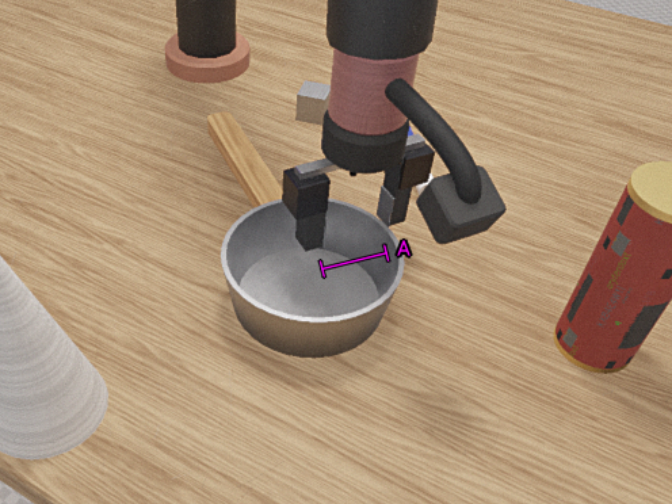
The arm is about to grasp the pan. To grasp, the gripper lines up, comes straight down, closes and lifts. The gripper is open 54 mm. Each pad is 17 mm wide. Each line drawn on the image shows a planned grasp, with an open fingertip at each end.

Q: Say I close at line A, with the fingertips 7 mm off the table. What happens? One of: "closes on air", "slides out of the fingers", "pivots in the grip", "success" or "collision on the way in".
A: pivots in the grip
